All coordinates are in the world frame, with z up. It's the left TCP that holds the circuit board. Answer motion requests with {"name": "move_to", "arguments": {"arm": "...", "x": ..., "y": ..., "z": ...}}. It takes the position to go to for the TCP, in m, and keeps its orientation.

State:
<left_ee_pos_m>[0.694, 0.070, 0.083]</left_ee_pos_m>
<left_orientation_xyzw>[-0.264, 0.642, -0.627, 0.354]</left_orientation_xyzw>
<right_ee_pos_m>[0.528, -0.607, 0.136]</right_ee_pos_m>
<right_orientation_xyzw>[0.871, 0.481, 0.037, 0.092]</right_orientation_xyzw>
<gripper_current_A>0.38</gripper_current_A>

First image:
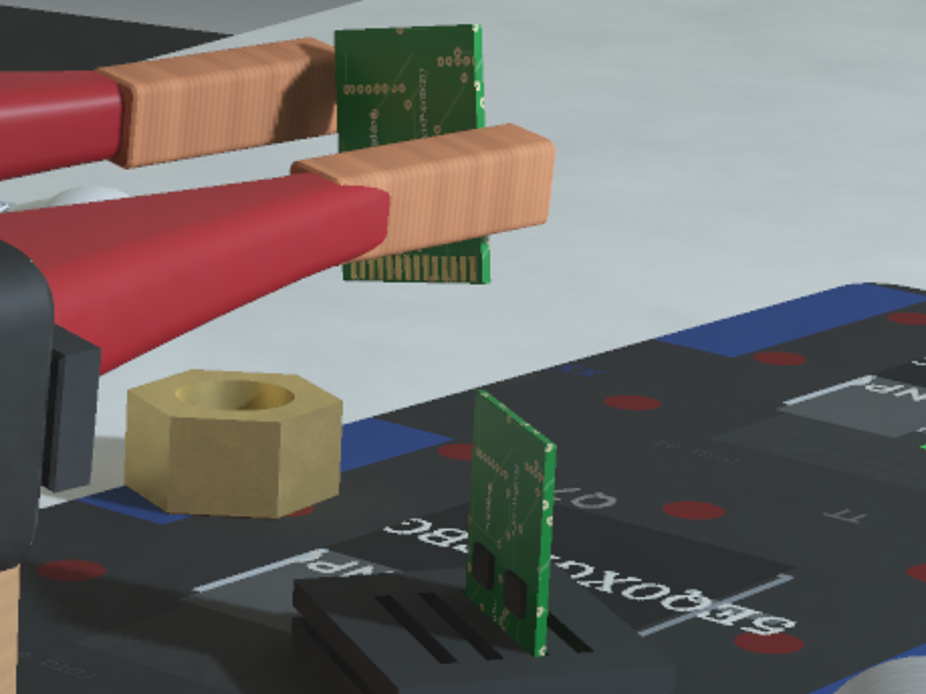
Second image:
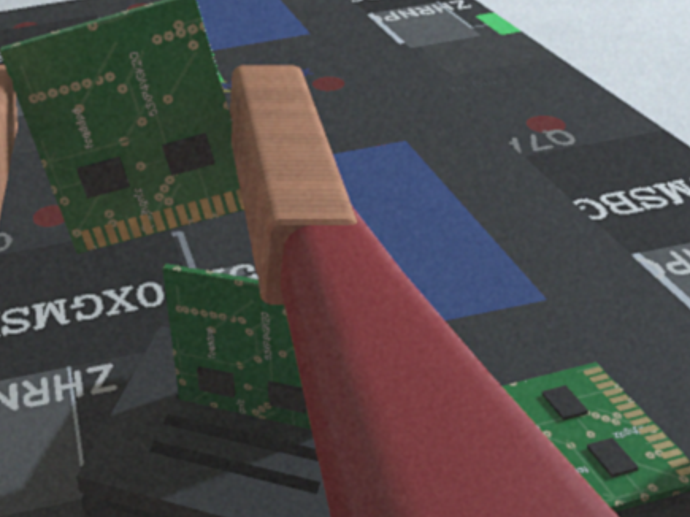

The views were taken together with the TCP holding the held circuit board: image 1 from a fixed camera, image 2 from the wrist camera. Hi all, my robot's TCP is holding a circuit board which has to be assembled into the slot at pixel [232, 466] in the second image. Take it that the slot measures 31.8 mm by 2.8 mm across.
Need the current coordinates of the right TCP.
[0.528, -0.607, 0.136]

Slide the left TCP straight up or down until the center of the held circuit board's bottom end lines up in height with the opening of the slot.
{"name": "move_to", "arguments": {"arm": "left", "x": 0.694, "y": 0.070, "z": 0.032}}

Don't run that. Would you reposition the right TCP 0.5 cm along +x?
{"name": "move_to", "arguments": {"arm": "right", "x": 0.533, "y": -0.607, "z": 0.136}}

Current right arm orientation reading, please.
[0.871, 0.481, 0.037, 0.092]
